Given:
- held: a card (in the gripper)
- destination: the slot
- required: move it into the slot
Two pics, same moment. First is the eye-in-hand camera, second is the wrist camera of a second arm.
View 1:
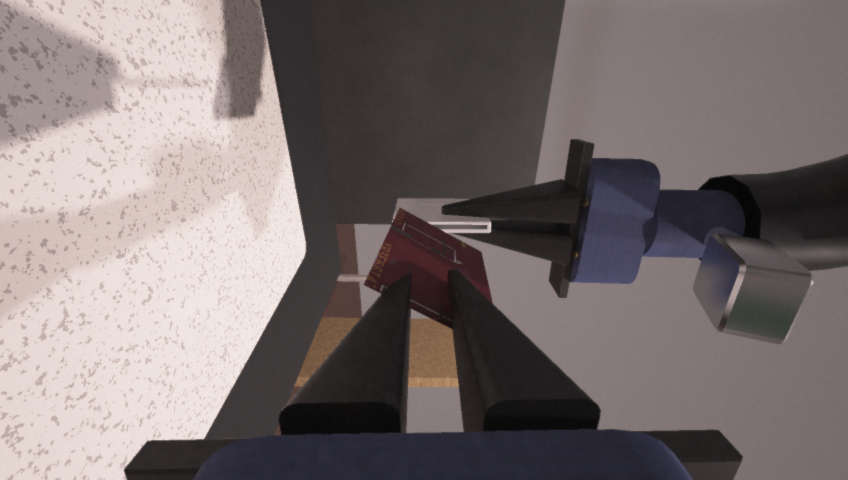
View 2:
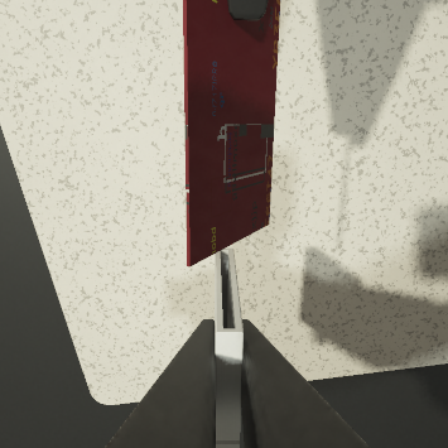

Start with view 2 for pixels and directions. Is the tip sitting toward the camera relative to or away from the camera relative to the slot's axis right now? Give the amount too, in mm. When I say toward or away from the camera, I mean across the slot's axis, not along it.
Away, 1.4 mm
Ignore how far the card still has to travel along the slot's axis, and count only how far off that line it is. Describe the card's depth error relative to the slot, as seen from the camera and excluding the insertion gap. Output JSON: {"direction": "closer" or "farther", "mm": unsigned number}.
{"direction": "farther", "mm": 1.4}
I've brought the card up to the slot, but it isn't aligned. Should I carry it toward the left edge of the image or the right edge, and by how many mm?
The left edge, 2.5 mm
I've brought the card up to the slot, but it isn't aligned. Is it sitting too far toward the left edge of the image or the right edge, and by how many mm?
The right edge, 2.5 mm
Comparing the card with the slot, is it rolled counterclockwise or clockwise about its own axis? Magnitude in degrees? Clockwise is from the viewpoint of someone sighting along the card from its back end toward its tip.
Clockwise, 28 deg
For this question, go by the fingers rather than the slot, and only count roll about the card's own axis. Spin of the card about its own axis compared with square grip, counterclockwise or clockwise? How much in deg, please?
Clockwise, 28 deg
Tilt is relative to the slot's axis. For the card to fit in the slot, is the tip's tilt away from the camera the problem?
No
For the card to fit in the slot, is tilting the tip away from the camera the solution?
Yes
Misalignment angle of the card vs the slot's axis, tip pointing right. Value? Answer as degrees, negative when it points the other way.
0
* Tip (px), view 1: (441, 230)
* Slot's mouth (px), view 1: (441, 227)
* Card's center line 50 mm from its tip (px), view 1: (438, 270)
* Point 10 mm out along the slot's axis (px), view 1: (442, 232)
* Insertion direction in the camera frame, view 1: [-0.03, -0.35, 0.93]
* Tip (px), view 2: (235, 242)
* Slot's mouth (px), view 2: (226, 281)
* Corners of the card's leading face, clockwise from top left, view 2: (189, 265), (265, 225), (267, 225), (193, 265)
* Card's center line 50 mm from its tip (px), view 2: (239, 58)
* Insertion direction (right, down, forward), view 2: [0.00, 0.91, 0.41]
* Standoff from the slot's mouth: 12.5 mm
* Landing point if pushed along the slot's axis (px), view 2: (234, 279)
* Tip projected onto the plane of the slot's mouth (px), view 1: (439, 223)
